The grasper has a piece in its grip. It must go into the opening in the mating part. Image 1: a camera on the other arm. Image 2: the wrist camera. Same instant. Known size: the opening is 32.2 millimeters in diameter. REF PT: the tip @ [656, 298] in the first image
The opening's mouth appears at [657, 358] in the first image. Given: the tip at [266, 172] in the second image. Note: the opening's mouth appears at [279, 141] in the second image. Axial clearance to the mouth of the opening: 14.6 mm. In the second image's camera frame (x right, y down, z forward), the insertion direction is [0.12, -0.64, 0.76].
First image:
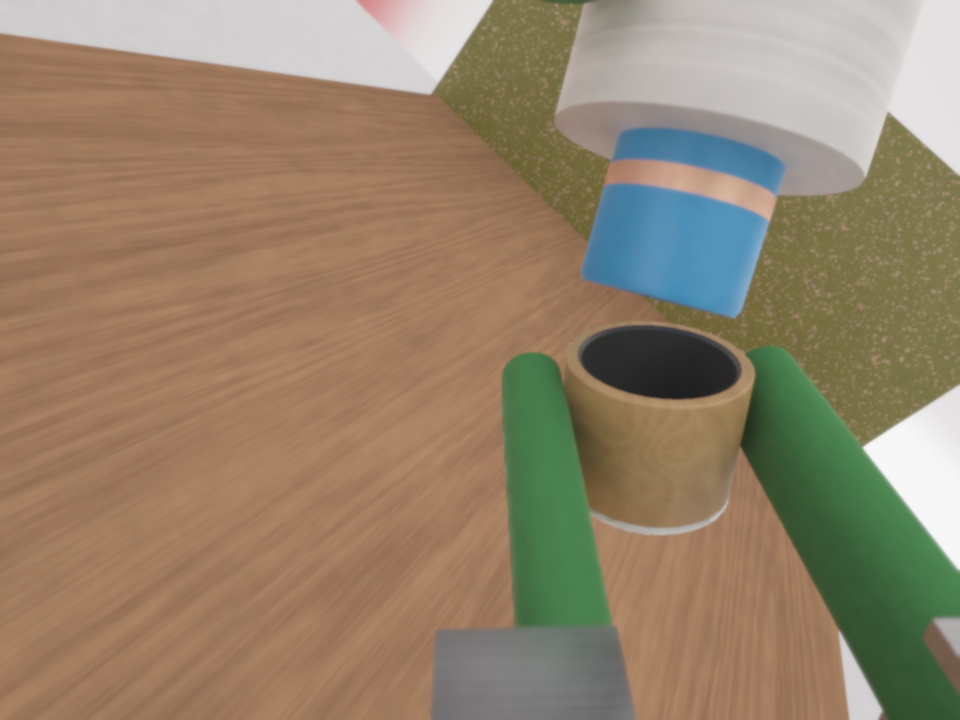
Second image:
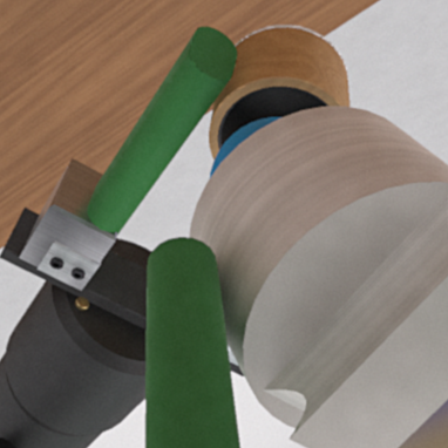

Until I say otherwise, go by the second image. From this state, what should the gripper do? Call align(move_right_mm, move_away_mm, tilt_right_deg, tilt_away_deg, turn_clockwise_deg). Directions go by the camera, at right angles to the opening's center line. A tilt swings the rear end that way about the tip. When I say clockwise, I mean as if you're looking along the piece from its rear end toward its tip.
align(2.9, -0.3, -23, 9, 0)
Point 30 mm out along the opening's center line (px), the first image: [675, 220]
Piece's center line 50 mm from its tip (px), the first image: [731, 42]
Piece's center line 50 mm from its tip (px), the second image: [353, 277]
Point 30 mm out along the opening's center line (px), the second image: [275, 209]
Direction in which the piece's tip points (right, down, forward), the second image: [-0.27, -0.49, 0.83]
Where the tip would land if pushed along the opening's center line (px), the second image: [268, 141]
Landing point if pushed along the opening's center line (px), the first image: [648, 362]
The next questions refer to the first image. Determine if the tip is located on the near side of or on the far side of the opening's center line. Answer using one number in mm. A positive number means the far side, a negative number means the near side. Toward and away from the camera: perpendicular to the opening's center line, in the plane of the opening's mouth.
-2.4
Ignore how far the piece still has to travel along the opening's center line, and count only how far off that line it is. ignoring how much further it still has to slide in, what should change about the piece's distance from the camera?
make it farther
